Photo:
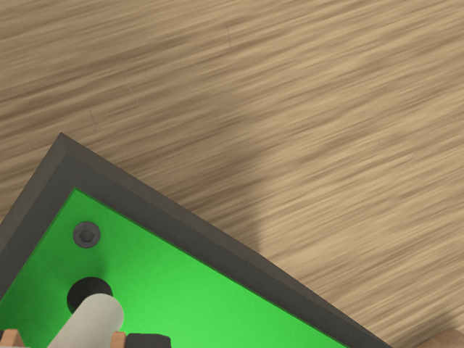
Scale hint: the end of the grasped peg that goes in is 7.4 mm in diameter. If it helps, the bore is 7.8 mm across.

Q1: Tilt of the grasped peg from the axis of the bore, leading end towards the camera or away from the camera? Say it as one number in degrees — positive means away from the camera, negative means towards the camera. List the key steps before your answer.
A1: Leading end at (100, 315)
10 mm back along its center line: (84, 341)
If it were straight, that would be at (106, 340)
The difference has a component of 3.2 px towards the camera
At about 6.6 px/mm, that's 3.2 / 6.6 = 0.5 mm
Its rear end leans asin(0.5 / 10) = 3° that way, so its leading end points away from the camera
Answer: 3

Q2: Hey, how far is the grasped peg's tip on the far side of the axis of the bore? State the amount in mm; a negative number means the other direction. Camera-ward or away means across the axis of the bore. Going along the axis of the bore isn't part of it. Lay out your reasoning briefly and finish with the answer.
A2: Leading end at (100, 315), bore at (90, 298)
Gap along the axis ≈ 6.9 mm
Pushed straight in, it lands at (97, 301)
Its miss has a component of 4.9 px away from the camera
Scale that way ≈ 5.57 px/mm
Offset = 4.9 / 5.57 = 0.9 mm
Answer: 0.9

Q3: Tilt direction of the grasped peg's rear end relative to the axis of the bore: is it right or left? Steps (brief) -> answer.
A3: Leading end at (100, 315)
10 mm back along its center line: (84, 341)
If it were straight, that would be at (106, 340)
The difference has a component of 21.7 px left
At about 7.29 px/mm, that's 21.7 / 7.29 = 3.0 mm
Its rear end leans asin(3.0 / 10) = 17° that way, so its leading end points right
Answer: left

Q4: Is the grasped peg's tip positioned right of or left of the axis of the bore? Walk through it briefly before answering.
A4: Leading end at (100, 315), bore at (90, 298)
Gap along the axis ≈ 6.9 mm
Pushed straight in, it lands at (97, 301)
Its miss has a component of 6.9 px right
Scale that way ≈ 6.05 px/mm
Offset = 6.9 / 6.05 = 1.1 mm
Answer: right

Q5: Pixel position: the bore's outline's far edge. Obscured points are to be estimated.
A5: (94, 319)

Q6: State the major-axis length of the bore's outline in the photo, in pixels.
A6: 47 px

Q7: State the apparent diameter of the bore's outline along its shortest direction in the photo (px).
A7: 43 px

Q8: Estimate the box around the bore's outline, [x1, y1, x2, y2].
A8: [66, 276, 112, 320]
